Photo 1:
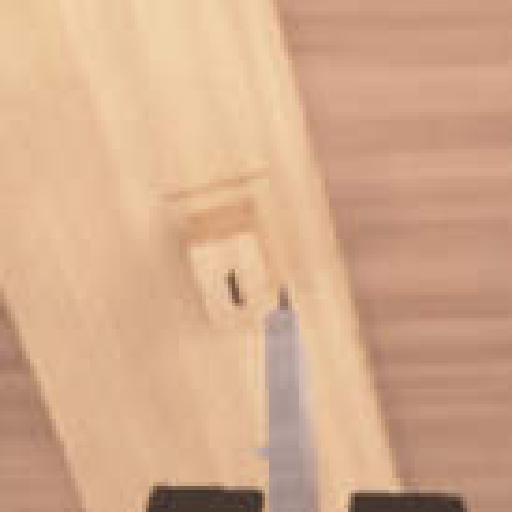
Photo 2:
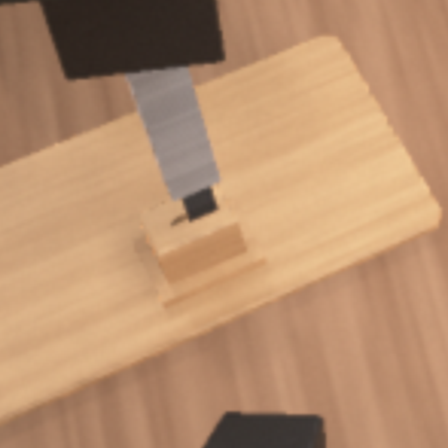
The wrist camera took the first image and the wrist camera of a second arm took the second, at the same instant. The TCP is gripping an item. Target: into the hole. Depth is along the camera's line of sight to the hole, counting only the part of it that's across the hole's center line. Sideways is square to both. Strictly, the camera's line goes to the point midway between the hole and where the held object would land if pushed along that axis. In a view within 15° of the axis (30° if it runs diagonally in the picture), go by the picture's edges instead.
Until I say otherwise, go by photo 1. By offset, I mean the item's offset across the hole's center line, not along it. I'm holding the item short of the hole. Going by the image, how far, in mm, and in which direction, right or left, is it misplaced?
5 mm, right
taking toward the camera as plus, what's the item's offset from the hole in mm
+3 mm
